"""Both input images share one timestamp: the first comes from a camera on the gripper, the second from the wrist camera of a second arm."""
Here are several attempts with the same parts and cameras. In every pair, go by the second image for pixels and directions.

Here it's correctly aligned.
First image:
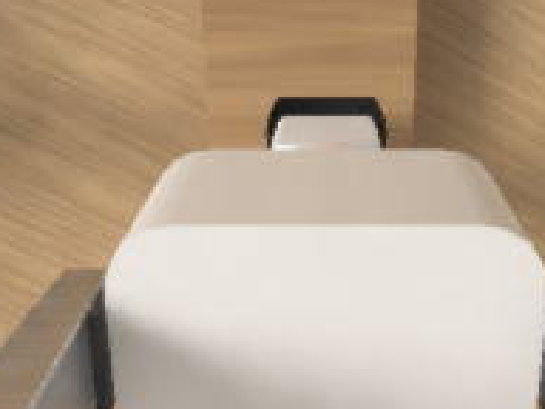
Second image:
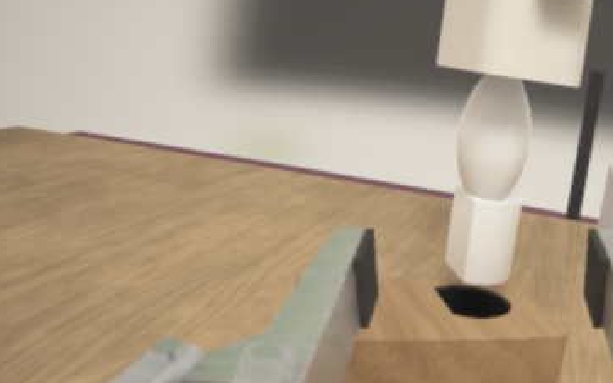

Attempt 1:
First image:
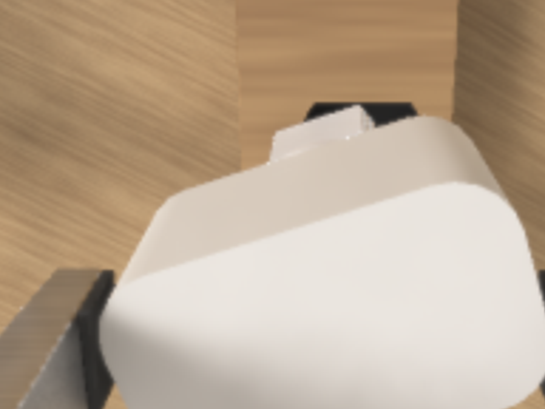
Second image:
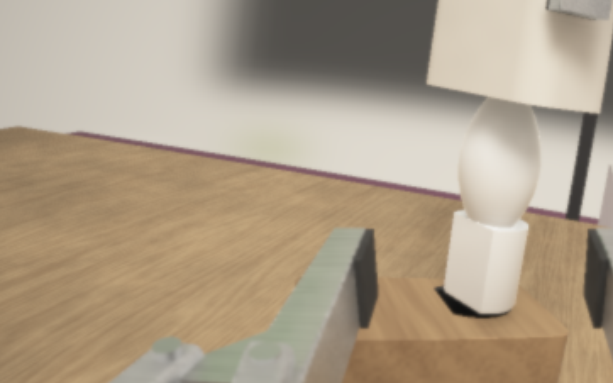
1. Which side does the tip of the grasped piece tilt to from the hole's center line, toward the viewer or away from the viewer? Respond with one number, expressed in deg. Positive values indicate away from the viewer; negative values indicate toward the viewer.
0.0
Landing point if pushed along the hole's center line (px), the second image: x=476, y=310

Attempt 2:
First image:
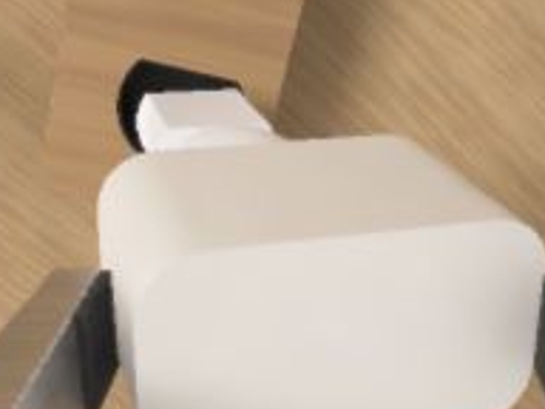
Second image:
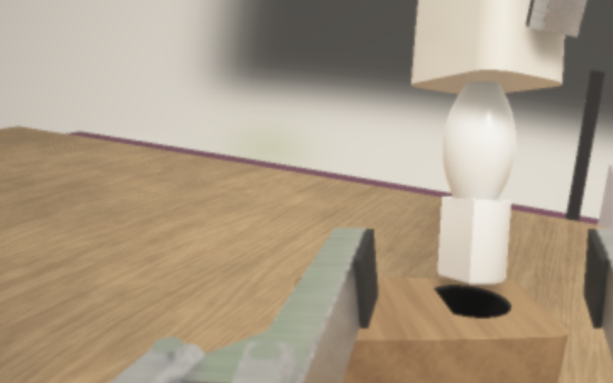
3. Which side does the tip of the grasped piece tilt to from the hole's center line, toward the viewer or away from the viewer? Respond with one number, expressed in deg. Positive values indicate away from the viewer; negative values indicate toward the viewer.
-10.7
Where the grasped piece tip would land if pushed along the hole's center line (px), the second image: x=467, y=298

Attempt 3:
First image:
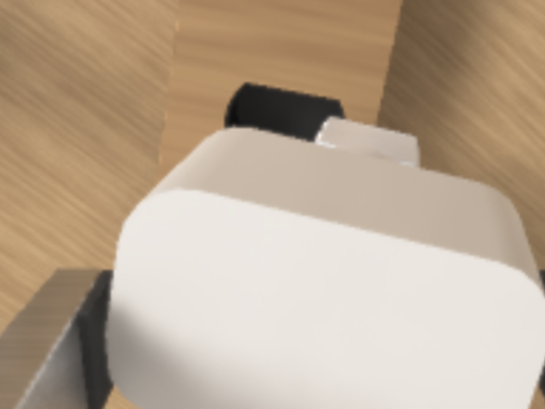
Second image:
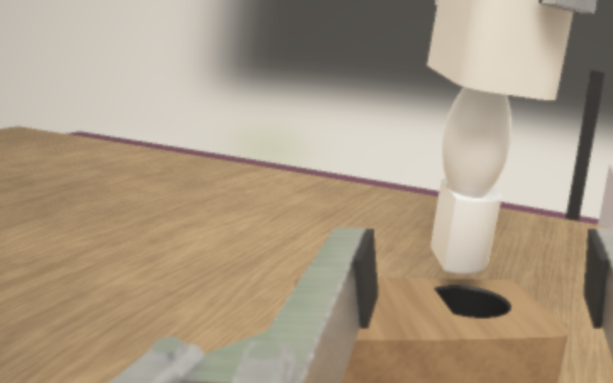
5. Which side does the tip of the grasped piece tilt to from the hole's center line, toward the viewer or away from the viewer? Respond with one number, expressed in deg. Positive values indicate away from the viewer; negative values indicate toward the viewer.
5.4
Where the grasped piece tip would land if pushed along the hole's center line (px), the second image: x=452, y=280

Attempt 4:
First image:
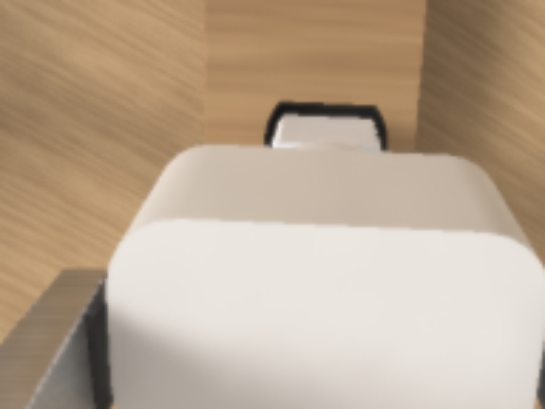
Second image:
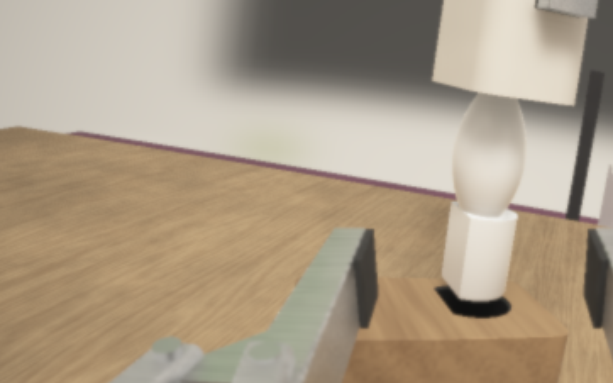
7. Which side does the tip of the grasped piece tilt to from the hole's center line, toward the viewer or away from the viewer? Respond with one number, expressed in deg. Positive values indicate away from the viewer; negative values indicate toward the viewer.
0.0
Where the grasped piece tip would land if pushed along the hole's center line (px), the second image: x=467, y=300
